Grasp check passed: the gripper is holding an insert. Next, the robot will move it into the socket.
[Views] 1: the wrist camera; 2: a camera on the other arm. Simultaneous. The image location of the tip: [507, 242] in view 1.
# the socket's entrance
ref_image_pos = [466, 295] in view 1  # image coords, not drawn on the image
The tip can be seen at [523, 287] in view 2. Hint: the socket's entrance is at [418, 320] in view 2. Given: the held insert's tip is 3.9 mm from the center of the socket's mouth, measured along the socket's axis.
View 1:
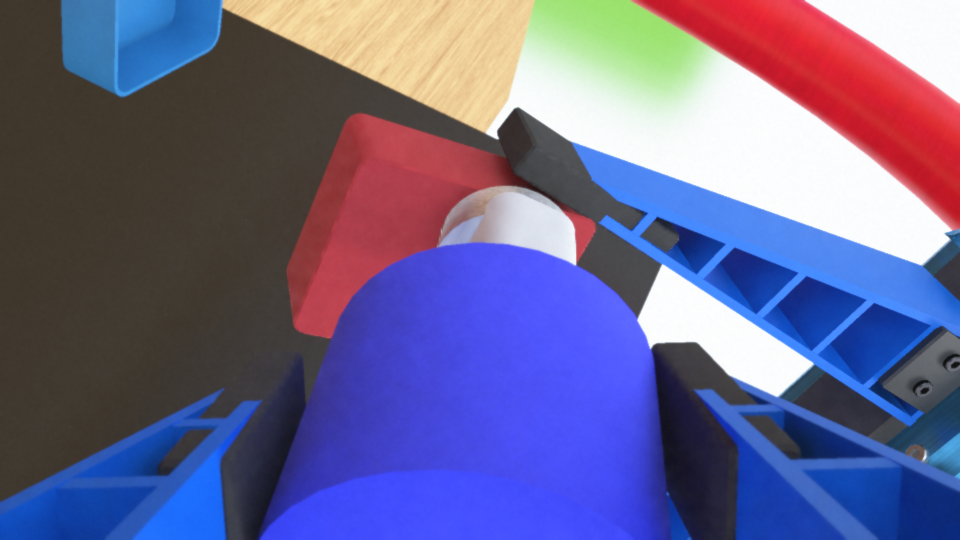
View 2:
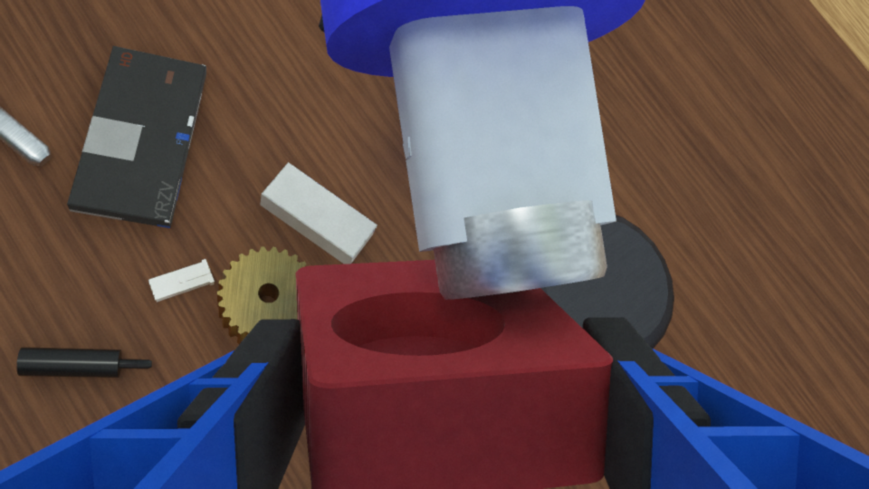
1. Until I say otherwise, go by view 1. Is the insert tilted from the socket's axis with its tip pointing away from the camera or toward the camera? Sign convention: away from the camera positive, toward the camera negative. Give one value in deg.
10
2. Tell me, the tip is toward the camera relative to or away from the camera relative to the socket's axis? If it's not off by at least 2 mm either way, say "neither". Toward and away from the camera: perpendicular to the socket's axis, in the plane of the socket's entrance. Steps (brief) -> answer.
View 1: tip at [507, 242], socket at [466, 295]
View 2: tip at [523, 287], socket at [418, 320]
Let g be the gap along the axis, d the offset away from view 1's camera, and s the offset to the right in view 1
s ≈ 10.4 mm
In view 1 it looks -5.7 mm out along the axis: 0.65 g + 0.76 d - 0.04 s = -5.7
In view 2 it looks 4.5 mm out along the axis: 0.93 g - 0.3 d - 0.21 s = 4.5
Solving: g = 3.9 mm, d = -10.3 mm
Answer: toward
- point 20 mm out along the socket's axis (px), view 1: [495, 369]
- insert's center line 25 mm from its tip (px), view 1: [496, 332]
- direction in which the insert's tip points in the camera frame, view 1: [0.09, -0.55, 0.83]
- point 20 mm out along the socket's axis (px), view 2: [419, 173]
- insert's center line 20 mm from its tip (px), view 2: [501, 143]
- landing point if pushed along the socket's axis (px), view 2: [522, 314]
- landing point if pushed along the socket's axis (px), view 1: [501, 230]
